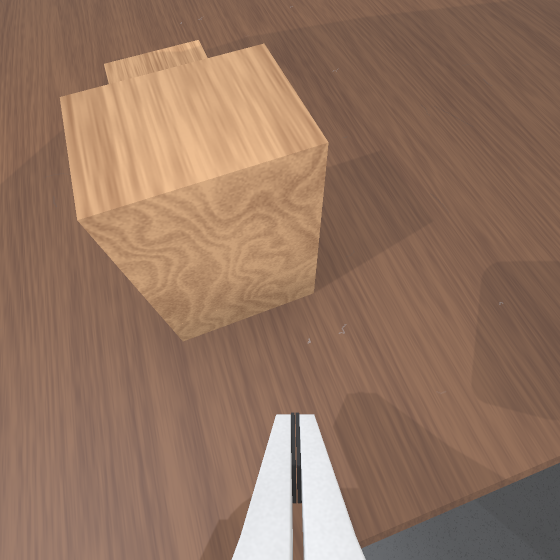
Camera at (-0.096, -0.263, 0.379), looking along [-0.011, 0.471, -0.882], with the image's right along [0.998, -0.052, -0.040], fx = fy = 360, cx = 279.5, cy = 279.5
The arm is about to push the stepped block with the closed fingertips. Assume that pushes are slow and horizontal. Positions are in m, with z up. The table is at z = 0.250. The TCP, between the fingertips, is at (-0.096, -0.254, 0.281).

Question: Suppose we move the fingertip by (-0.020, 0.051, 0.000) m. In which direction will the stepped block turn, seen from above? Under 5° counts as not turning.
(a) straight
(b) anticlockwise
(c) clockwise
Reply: a

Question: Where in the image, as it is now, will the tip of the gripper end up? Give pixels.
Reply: (222, 262)

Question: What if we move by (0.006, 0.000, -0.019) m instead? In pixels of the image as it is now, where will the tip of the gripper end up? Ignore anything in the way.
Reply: (314, 435)

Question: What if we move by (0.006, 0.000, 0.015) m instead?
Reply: (323, 421)

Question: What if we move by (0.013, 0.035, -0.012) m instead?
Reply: (327, 316)

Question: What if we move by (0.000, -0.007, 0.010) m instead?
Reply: (297, 460)

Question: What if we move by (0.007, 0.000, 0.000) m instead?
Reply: (322, 428)

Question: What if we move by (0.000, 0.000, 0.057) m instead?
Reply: (294, 379)
